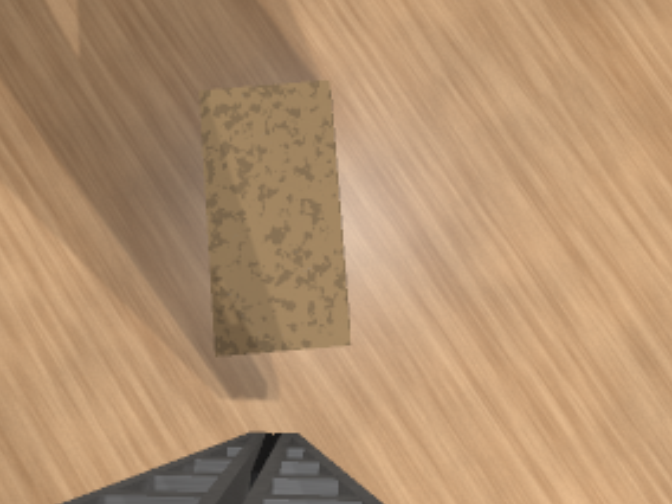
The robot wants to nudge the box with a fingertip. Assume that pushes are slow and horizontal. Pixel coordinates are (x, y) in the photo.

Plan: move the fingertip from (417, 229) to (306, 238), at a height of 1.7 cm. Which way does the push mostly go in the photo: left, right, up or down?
left

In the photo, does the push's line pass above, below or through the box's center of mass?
Below it

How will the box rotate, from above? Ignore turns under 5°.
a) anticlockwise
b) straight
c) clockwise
c
